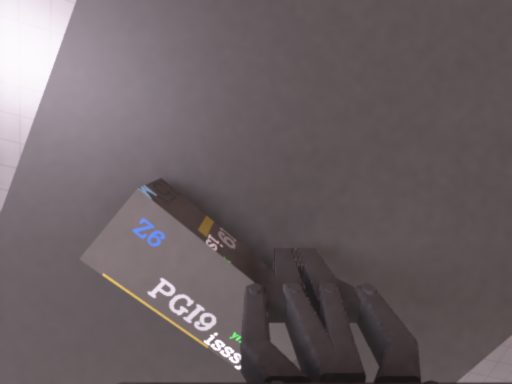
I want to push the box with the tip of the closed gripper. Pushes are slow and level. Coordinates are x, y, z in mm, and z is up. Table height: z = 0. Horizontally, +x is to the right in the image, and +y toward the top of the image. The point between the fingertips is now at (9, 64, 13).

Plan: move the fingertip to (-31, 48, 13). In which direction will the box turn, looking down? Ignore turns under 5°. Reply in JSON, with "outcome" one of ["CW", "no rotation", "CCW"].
{"outcome": "no rotation"}
